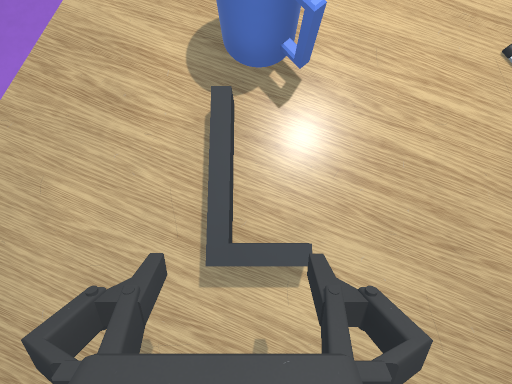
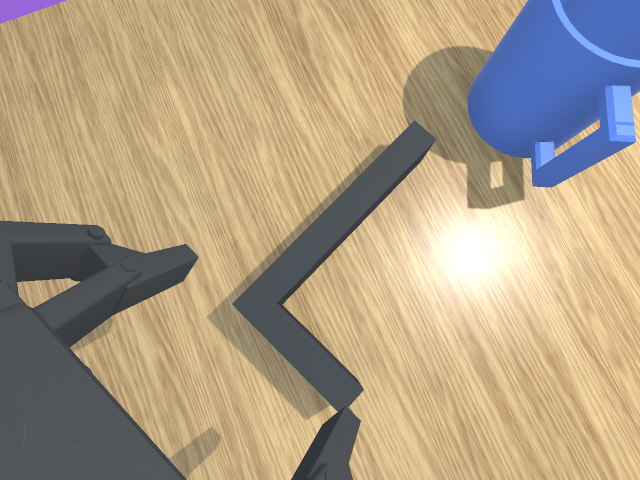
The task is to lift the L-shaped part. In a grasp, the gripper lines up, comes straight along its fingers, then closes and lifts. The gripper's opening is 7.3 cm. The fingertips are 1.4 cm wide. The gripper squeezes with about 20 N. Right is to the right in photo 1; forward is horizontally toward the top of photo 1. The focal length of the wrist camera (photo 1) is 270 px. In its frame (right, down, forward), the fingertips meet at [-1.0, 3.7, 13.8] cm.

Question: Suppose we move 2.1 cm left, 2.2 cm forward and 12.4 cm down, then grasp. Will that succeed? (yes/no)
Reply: no
